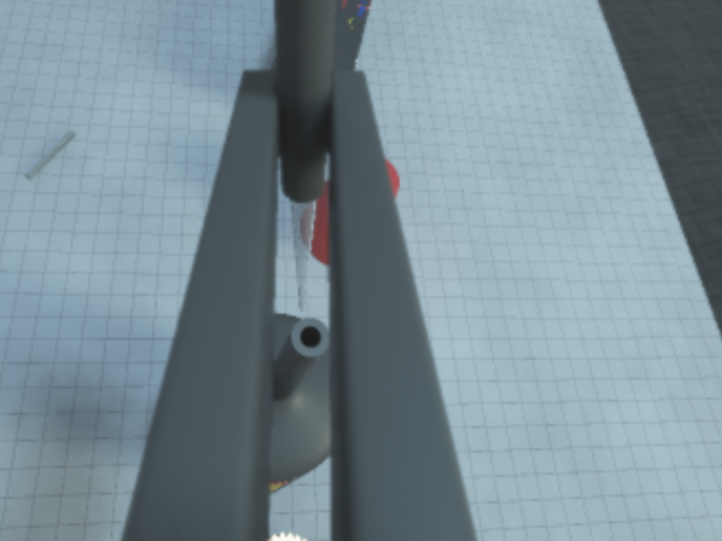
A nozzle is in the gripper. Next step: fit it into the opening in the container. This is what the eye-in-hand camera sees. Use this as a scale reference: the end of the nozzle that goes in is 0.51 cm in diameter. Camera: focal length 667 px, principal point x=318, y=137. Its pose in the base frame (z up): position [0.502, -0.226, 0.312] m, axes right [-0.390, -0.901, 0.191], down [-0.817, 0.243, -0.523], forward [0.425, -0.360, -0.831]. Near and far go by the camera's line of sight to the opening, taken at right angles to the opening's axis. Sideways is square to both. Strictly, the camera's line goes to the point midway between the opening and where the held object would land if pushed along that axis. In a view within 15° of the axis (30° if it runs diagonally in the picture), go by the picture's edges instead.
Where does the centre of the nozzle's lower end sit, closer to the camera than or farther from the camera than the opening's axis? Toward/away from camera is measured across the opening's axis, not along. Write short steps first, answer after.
Tip at x=301, y=309, opening at x=310, y=336
Gap along the axis ≈ 9.9 mm
Pushed straight in, it lands at x=295, y=321
Its miss has a component of 4.7 px farther from the camera
Scale that way ≈ 3.88 px/mm
Offset = 4.7 / 3.88 = 1.2 mm
Answer: Farther
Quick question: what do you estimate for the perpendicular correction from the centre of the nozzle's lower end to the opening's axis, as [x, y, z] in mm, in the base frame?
[-5.0, -2.2, 0.0]
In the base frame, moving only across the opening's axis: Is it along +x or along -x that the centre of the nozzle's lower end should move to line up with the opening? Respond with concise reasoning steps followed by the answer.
Move right ≈ 5.3 mm, along [-0.80, -0.59, 0.00]
Move farther from the camera ≈ -1.2 mm, along [0.59, -0.80, 0.00]
x: 5.3 × -0.8 + -1.2 × 0.59 = -4.9 mm
Answer: -x
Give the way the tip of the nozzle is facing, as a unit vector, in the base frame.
[-0.14, -0.12, -0.98]
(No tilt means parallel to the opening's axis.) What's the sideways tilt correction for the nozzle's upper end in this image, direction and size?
Right, 11°
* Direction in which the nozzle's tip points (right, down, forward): [-0.02, 0.60, 0.80]
